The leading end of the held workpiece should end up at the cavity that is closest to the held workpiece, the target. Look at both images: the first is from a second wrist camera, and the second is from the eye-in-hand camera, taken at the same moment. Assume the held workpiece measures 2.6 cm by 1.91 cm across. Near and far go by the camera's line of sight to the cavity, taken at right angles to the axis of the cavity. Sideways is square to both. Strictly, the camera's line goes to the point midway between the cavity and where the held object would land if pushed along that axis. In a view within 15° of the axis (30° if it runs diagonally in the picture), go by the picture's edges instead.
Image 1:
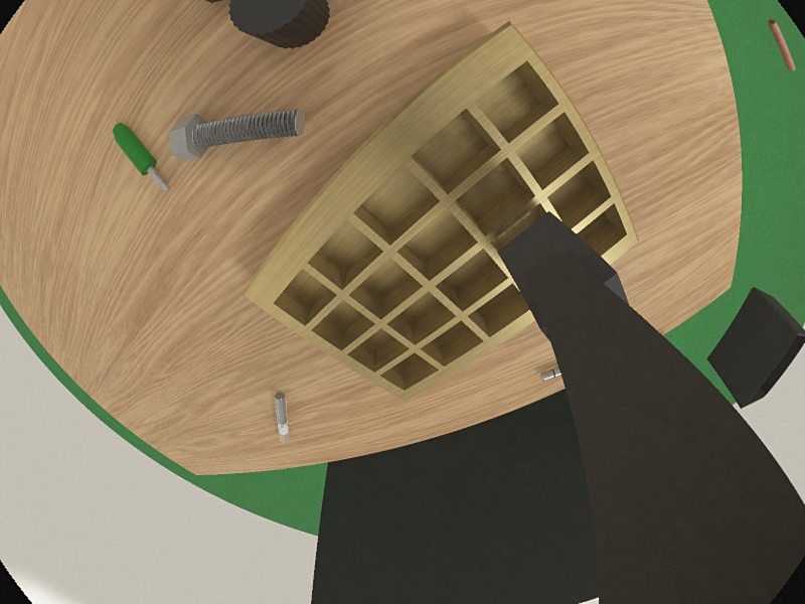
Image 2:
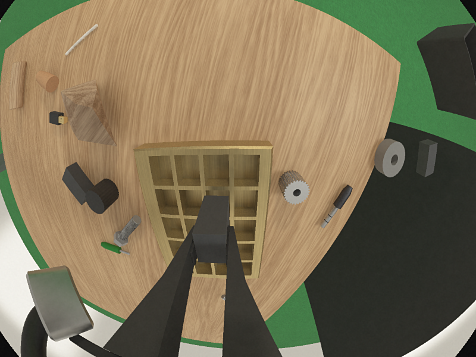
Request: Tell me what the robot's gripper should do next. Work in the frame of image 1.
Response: It's lined up and straight, so push it straight in.
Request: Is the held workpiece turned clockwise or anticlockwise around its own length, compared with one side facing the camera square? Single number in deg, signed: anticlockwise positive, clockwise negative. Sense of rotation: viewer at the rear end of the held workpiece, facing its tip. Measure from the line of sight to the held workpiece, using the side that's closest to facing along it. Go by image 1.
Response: -3.9
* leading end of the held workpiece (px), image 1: (535, 248)
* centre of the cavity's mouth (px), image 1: (527, 239)
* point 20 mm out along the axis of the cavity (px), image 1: (546, 262)
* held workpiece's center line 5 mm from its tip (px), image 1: (540, 253)
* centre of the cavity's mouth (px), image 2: (218, 204)
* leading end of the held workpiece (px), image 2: (217, 209)
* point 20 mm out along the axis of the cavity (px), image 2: (215, 218)
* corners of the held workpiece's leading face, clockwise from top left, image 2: (204, 195), (228, 195), (229, 222), (207, 221)
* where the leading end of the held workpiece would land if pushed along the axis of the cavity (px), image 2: (218, 204)
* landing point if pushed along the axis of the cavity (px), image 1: (527, 239)
